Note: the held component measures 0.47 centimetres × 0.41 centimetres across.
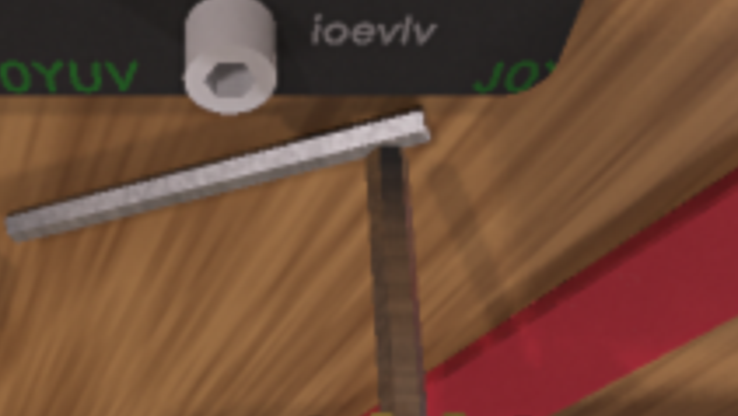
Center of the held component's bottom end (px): (386, 155)
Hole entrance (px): (230, 80)
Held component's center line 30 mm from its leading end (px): (402, 401)
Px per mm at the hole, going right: 10.0
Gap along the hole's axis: 0.0002 m
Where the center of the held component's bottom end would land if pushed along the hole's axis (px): (386, 154)
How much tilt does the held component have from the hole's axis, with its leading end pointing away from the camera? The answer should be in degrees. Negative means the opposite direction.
0
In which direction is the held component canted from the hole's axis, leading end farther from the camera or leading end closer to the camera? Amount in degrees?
0°
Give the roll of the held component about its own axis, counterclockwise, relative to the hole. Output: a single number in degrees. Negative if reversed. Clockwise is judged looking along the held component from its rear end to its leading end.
0
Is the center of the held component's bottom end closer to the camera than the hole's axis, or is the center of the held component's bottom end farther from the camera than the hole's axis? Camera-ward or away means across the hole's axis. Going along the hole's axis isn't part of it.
Farther
